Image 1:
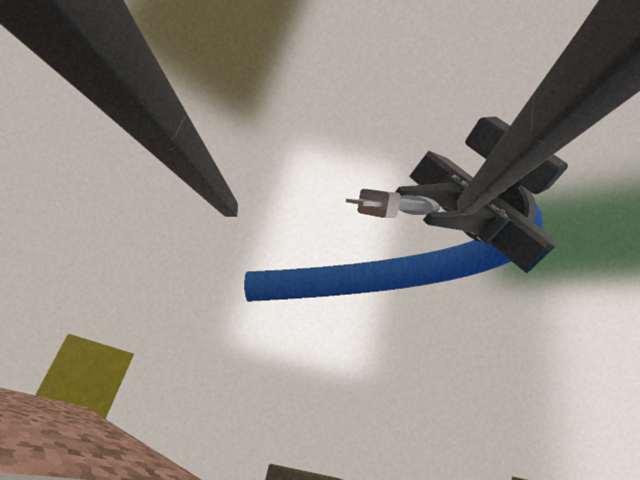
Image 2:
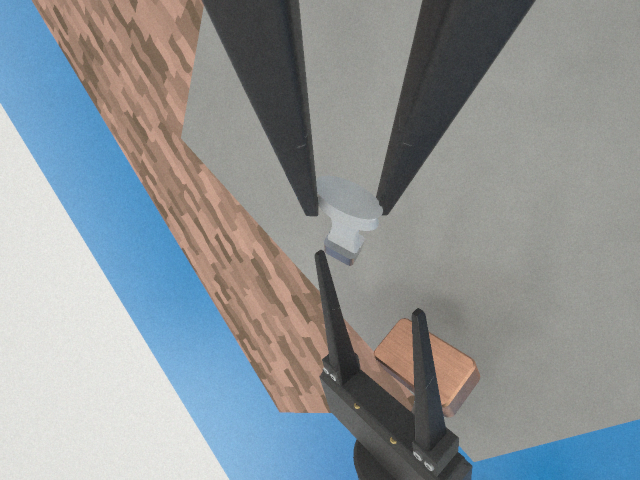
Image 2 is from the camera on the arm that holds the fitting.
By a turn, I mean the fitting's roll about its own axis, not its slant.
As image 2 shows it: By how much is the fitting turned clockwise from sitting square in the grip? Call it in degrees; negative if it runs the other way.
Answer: 29.9
